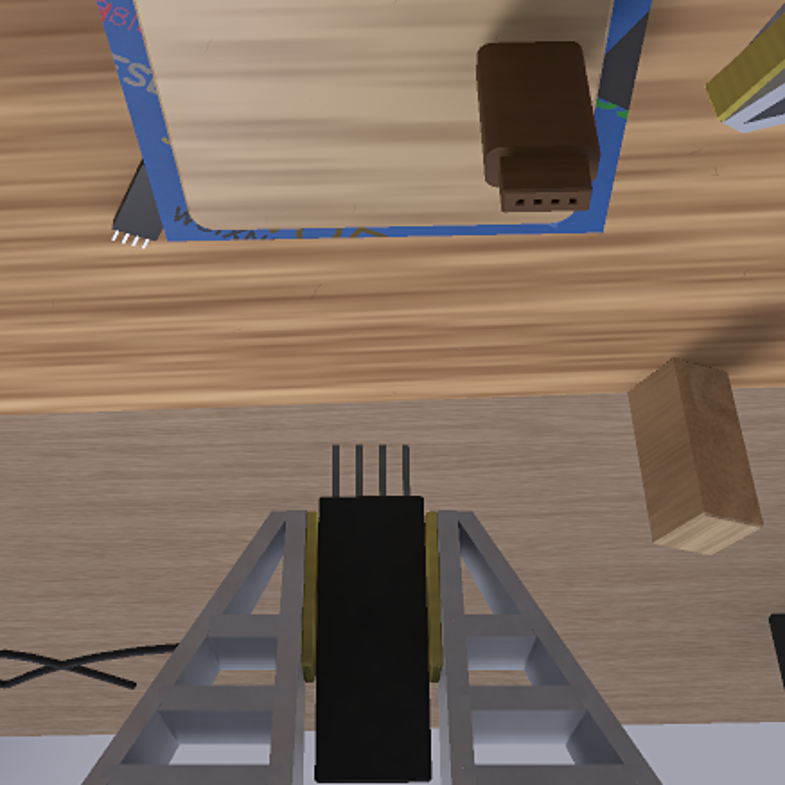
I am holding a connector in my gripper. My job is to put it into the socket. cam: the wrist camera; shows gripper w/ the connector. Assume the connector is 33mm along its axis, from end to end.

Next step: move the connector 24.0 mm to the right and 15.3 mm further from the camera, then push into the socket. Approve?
Not yet. Tilt the connector's rear end 12° nearer to the camera, pivoting on its tip. Then make that move, and push it straight in.
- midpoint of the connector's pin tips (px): [370, 445]
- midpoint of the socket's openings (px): [546, 202]
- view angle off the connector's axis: 76°
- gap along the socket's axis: 44.8 mm
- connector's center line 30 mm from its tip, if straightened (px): [370, 743]
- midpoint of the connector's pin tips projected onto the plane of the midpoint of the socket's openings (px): [371, 143]
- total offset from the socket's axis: 28.5 mm
